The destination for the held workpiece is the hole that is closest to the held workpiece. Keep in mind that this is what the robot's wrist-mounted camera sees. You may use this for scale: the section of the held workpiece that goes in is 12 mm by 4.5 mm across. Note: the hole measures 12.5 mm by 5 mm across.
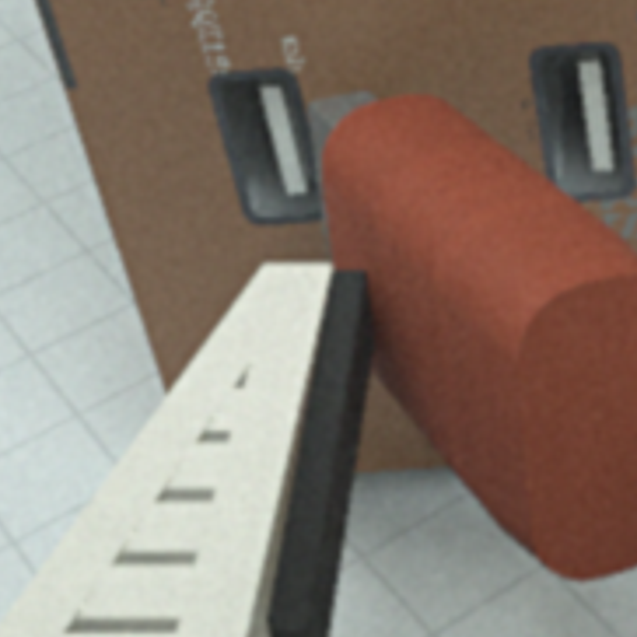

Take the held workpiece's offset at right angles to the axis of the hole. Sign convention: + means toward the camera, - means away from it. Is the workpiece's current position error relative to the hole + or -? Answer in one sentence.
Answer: The error is +.
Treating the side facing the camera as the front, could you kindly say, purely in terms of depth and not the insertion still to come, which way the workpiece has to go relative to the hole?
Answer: Toward the back
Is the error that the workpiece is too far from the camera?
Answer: No
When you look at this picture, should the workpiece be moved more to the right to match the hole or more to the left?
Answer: left
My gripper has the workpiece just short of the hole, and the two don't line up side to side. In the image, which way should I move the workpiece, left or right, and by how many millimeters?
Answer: Left, 6 mm
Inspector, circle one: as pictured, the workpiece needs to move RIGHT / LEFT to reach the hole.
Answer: Left
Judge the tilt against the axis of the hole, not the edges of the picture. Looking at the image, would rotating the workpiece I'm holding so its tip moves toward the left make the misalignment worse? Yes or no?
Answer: Yes
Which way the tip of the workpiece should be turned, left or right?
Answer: It should be turned to the right.
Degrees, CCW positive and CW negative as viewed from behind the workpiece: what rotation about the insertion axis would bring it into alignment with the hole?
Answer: 5°
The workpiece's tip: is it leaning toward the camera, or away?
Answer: away
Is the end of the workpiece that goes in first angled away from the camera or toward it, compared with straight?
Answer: away
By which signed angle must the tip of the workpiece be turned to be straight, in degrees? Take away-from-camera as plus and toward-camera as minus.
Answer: -24°
